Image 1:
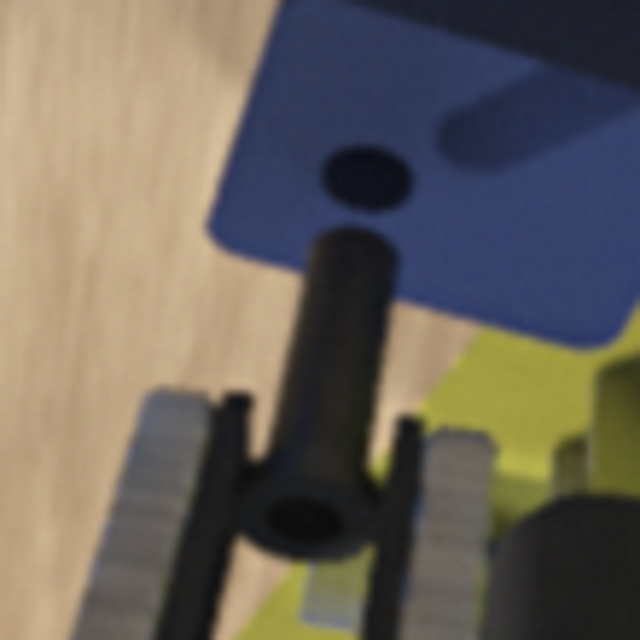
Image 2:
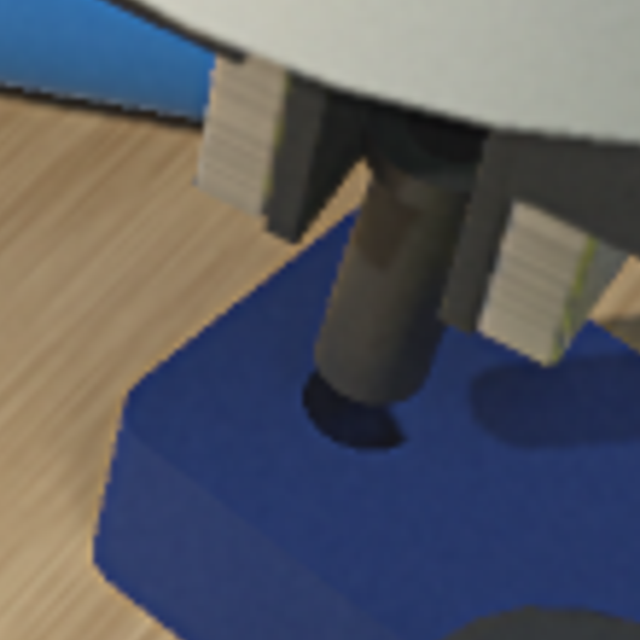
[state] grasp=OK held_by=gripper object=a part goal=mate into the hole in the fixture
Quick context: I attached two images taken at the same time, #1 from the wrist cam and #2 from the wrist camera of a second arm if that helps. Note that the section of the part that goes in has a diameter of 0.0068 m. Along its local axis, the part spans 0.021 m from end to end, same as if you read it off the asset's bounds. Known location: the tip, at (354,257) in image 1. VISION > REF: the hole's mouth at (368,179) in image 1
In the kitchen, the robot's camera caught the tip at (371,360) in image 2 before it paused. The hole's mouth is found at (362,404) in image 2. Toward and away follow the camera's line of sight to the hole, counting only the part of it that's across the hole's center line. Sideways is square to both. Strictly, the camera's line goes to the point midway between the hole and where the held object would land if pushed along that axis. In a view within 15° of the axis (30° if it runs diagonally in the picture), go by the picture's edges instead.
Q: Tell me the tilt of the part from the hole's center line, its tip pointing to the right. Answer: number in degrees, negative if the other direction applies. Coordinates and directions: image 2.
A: -1
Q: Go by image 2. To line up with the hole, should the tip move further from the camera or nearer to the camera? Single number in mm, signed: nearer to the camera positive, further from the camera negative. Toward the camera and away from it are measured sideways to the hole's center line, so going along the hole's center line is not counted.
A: -2
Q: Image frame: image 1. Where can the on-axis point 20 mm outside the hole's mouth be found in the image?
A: (318,409)
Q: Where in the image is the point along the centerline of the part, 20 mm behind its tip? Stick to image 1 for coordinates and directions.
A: (307,511)
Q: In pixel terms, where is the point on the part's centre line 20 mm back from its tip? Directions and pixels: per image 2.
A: (449,137)
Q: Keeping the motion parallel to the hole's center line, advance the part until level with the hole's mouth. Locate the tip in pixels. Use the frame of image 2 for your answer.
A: (352,422)
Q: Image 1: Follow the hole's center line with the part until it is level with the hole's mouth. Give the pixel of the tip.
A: (367,195)
